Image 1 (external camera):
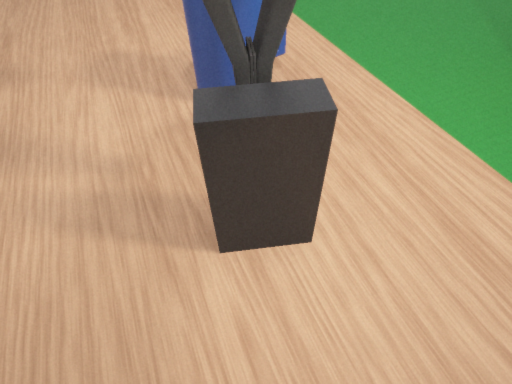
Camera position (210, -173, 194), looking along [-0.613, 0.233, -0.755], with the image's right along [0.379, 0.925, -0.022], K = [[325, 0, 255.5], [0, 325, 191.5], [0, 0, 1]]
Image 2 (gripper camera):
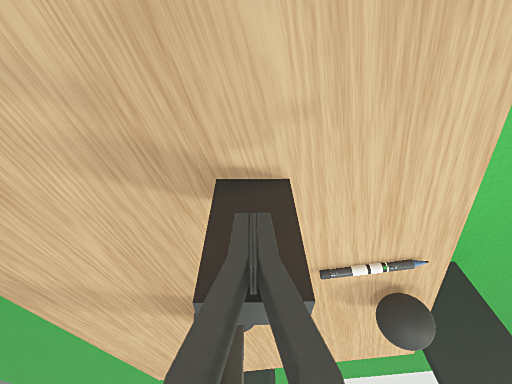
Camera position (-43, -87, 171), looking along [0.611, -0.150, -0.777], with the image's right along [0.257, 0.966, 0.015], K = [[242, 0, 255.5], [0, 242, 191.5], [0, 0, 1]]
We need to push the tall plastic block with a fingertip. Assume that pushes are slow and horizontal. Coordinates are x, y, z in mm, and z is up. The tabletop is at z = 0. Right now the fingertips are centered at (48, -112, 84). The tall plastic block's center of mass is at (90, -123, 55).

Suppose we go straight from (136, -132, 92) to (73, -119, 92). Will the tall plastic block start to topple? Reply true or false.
true
